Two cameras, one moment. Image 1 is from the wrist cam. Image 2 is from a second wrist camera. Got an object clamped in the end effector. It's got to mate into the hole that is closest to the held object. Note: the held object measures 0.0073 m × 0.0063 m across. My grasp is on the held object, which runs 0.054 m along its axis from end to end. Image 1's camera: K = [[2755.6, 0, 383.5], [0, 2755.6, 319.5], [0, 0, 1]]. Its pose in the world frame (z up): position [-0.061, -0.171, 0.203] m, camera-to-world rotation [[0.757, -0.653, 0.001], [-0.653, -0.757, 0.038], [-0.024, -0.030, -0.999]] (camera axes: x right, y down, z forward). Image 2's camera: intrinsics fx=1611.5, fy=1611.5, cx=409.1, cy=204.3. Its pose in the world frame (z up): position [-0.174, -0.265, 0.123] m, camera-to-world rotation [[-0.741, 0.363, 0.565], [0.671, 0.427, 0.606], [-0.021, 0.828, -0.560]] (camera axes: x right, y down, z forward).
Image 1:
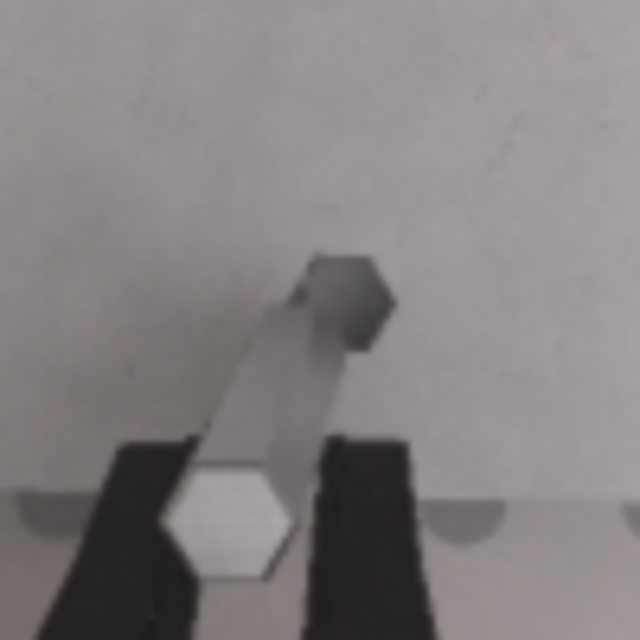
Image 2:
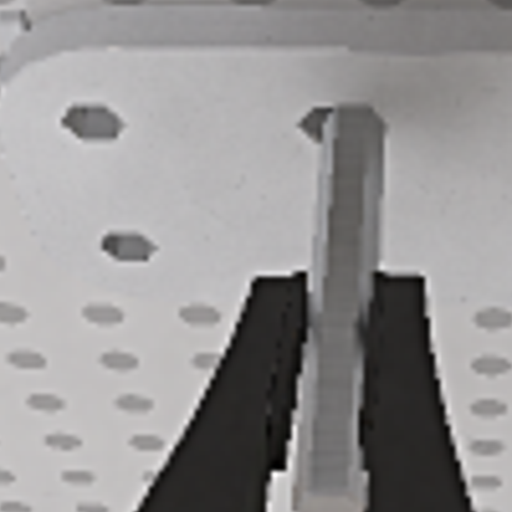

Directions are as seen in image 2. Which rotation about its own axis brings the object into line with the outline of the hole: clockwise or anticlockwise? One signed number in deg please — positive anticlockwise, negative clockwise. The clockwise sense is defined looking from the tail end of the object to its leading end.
-1
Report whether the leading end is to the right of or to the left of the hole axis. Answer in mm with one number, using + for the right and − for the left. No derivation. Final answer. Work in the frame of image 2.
+2.7
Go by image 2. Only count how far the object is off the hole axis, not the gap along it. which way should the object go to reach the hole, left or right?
left
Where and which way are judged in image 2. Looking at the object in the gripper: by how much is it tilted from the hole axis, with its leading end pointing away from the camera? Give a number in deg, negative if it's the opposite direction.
+11
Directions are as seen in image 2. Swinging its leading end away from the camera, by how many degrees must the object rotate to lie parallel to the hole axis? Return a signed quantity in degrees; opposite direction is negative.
-11
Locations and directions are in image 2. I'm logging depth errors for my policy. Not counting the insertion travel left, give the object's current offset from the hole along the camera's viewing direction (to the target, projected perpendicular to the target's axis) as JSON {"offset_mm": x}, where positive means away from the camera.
{"offset_mm": -3.5}
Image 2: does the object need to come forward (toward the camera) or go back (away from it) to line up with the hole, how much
back, 3.5 mm
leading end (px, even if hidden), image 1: (296, 348)
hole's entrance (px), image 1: (341, 303)
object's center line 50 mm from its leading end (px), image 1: (235, 508)
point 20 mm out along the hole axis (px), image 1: (328, 291)
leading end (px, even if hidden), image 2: (354, 122)
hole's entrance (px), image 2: (330, 126)
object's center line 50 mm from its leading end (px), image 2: (332, 481)
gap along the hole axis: 1.9 mm
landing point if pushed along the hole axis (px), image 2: (354, 109)
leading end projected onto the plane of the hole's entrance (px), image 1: (298, 349)
